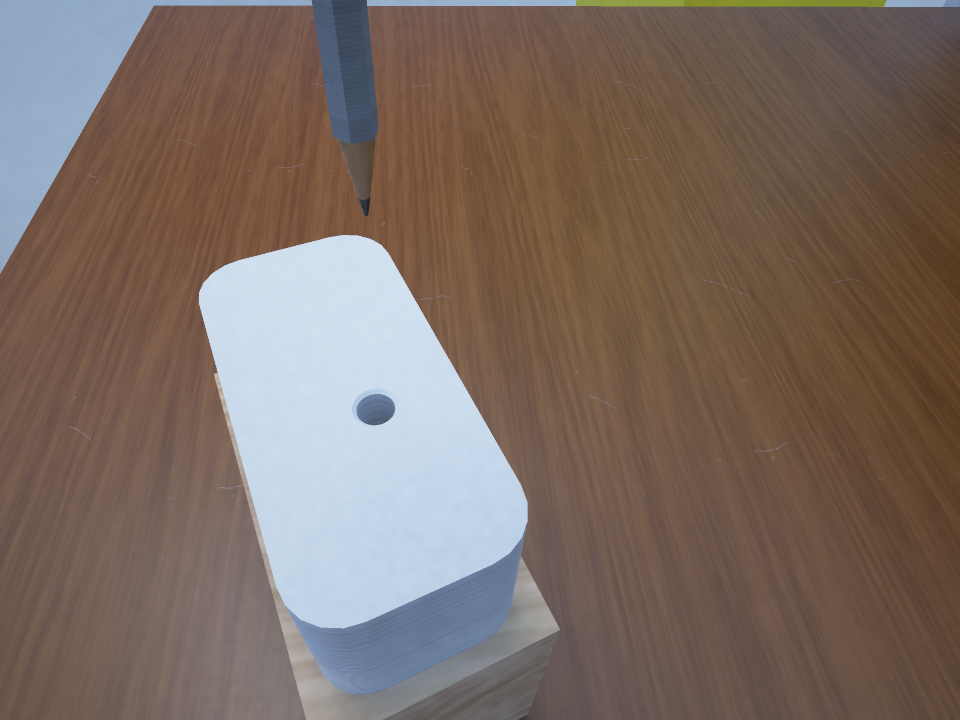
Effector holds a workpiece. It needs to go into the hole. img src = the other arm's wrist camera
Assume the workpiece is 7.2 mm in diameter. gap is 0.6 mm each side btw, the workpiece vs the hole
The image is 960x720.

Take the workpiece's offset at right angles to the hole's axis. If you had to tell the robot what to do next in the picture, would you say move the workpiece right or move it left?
I'd say move it left.
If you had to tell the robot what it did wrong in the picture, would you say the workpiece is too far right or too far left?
I'd say it's too far right.
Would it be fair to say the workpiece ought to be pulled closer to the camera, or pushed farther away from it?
pulled
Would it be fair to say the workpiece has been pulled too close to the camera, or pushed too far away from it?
pushed
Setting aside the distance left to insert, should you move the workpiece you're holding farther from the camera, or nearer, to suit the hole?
Nearer
